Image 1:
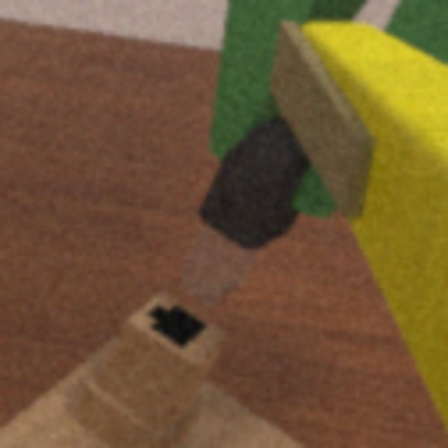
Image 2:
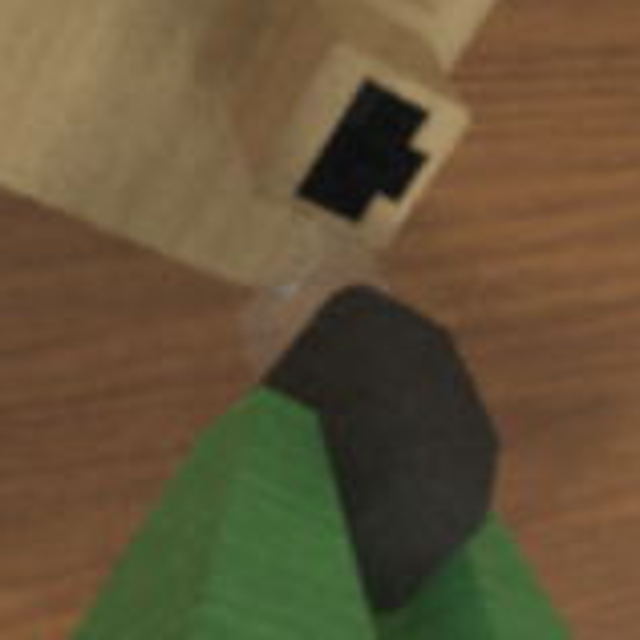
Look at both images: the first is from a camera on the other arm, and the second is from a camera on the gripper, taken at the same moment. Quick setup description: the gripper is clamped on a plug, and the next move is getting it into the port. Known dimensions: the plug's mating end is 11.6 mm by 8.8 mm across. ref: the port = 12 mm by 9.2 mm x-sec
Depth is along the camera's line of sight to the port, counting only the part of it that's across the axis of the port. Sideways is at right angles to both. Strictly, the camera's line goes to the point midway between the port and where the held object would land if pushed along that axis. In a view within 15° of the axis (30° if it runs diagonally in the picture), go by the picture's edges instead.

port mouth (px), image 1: (179, 326)
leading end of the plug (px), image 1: (210, 288)
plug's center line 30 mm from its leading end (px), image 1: (277, 155)
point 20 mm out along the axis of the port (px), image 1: (223, 238)
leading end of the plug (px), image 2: (304, 284)
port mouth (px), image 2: (361, 154)
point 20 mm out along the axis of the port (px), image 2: (419, 279)
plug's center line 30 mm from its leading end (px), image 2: (382, 505)
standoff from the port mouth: 3.7 mm
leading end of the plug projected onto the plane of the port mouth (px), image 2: (296, 262)
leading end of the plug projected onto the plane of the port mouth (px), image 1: (202, 303)
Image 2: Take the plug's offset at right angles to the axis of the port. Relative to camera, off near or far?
Far
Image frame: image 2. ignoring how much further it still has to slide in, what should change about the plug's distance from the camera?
make it closer
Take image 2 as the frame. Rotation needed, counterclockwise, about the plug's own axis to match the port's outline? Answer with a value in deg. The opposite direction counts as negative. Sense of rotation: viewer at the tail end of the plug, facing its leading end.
5.7
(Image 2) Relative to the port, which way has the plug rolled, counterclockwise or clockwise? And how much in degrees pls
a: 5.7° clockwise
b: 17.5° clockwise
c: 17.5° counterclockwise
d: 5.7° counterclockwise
a
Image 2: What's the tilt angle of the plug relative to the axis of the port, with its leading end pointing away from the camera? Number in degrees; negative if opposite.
0.0
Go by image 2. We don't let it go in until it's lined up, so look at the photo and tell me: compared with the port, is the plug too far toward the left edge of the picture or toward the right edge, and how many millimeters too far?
Toward the left edge, 8.8 mm
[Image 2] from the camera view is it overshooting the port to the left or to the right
to the left
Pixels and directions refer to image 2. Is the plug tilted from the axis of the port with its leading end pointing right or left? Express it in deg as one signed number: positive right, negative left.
0.0
